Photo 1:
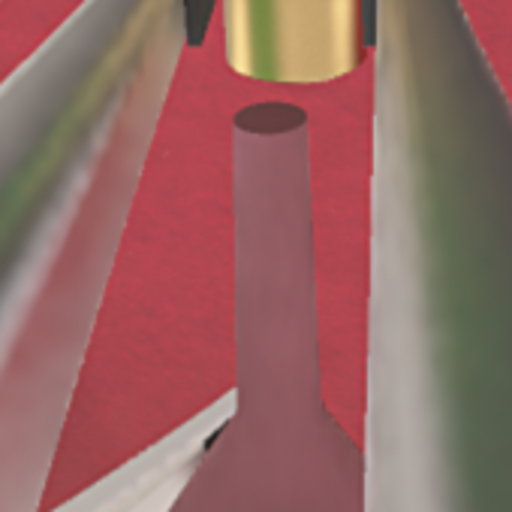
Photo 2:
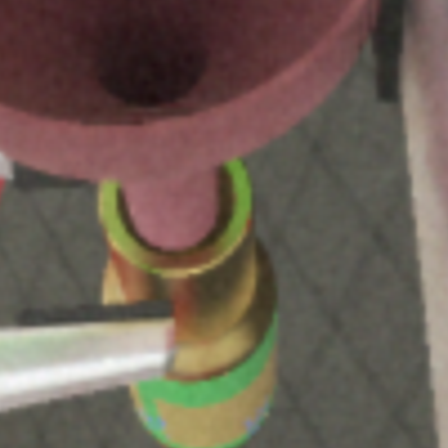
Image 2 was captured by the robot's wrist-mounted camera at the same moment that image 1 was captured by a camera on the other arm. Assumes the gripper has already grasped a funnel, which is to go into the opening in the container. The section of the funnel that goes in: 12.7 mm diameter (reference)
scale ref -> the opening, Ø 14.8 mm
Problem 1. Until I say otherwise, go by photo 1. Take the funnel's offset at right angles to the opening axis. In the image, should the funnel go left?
No
